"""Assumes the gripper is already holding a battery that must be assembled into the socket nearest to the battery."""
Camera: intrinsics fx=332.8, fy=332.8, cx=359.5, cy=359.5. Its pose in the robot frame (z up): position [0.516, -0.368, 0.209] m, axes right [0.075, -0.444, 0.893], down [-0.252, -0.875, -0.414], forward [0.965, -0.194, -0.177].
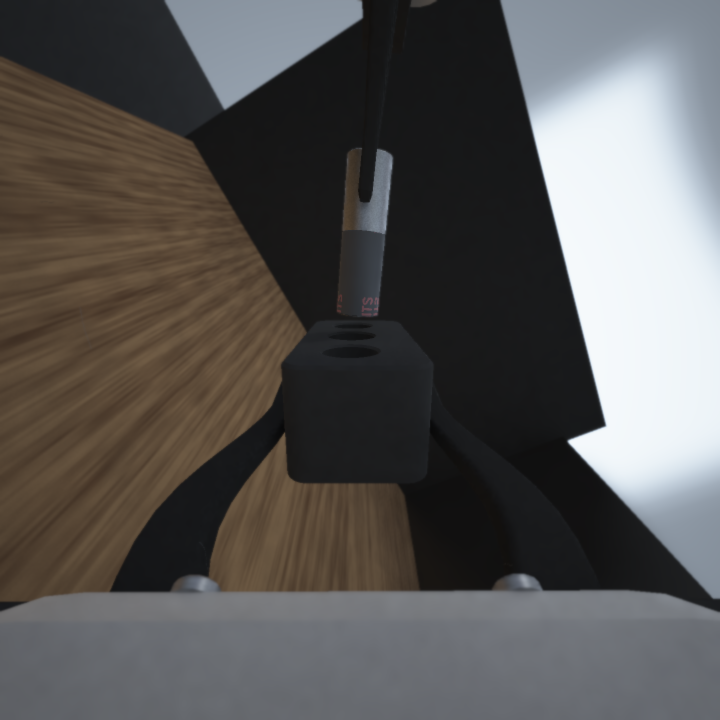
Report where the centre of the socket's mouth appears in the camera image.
(351, 335)
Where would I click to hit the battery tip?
(357, 314)
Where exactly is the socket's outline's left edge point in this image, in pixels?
(329, 335)
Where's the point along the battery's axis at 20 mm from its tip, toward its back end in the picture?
(362, 255)
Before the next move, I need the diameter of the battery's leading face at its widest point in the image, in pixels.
41 px
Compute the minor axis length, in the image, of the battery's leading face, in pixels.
5 px
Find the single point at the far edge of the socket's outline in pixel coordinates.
(351, 331)
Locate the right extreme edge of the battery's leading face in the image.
(377, 316)
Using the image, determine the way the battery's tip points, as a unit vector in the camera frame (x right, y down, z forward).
[-0.09, 0.97, 0.25]
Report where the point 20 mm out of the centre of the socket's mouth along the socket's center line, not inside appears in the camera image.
(351, 275)
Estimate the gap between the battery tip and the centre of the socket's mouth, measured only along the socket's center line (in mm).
7 mm
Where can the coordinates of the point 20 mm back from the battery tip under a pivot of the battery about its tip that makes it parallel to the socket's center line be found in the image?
(357, 254)
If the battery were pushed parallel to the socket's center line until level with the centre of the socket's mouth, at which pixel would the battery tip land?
(357, 332)
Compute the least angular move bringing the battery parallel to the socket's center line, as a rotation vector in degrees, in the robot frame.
[-5, 0, 1]
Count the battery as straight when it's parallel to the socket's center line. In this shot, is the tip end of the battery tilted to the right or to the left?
It's tilted to the left.
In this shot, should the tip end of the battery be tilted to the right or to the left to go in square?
It should be tilted to the right.
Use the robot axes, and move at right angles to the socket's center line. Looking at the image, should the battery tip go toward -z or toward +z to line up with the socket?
-z
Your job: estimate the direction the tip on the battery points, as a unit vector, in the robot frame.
[-0.01, -0.85, -0.52]
